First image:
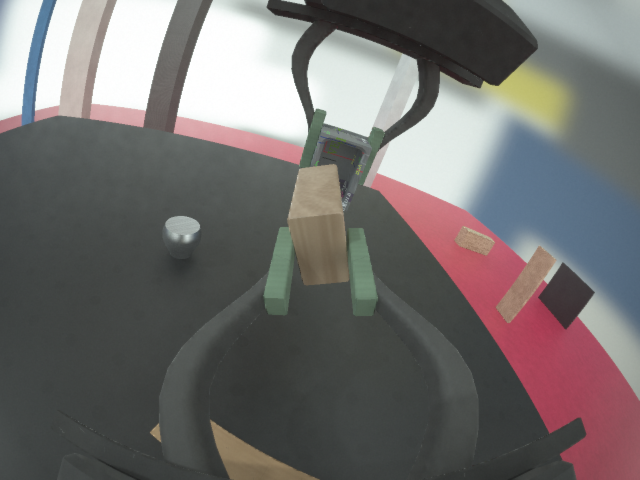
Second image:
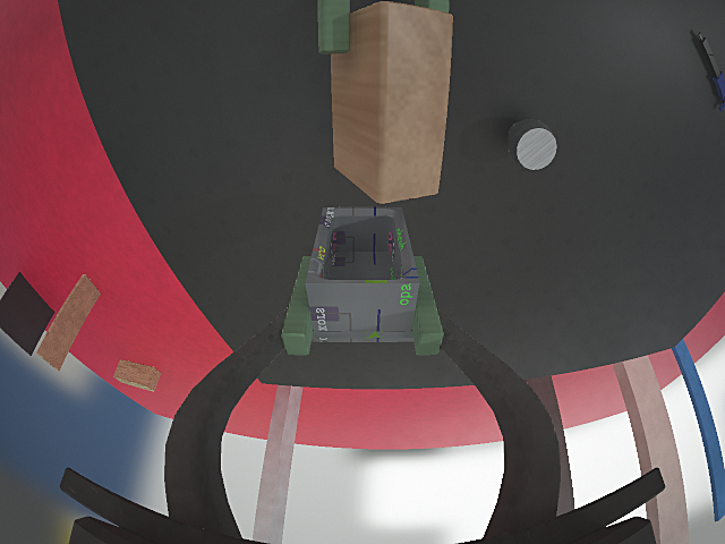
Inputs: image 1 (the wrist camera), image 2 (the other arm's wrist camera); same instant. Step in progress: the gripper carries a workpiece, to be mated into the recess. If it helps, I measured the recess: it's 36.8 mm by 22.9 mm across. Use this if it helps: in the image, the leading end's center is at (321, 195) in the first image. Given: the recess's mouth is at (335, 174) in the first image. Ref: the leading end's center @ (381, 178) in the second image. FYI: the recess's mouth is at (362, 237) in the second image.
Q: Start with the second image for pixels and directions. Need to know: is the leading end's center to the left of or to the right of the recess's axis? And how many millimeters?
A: Right, 6 mm
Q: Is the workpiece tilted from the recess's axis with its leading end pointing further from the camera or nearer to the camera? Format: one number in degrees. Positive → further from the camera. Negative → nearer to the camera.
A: 0
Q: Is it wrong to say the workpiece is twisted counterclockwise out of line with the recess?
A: No
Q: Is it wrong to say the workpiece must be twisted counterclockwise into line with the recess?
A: Yes
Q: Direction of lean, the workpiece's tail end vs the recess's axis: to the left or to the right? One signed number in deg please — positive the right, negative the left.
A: 0
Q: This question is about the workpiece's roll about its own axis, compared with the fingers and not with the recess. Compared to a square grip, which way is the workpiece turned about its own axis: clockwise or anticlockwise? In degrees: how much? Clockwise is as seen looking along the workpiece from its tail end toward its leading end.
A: Anticlockwise, 8 deg
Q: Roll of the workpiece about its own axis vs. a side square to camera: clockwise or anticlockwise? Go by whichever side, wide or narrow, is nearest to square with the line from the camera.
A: Anticlockwise
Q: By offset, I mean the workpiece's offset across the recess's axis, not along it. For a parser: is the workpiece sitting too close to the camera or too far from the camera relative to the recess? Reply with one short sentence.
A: It is too far from the camera.
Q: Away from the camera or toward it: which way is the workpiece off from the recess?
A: away
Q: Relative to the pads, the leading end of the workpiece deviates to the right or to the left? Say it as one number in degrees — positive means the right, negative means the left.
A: 0
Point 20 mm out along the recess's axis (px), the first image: (336, 188)
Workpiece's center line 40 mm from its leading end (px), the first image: (321, 239)
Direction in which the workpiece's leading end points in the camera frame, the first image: [0.01, -0.59, 0.81]
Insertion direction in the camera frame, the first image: [0.01, -0.59, 0.81]
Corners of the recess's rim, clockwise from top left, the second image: (331, 211), (393, 211), (405, 274), (319, 274)
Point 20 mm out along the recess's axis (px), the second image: (362, 177)
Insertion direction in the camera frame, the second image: [0.00, 0.78, 0.63]
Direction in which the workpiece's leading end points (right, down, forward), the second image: [0.00, 0.78, 0.63]
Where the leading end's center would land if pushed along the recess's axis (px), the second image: (379, 226)
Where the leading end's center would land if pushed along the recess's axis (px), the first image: (322, 182)
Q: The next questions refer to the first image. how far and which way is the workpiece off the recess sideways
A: 8 mm left
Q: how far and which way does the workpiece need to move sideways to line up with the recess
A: 8 mm right
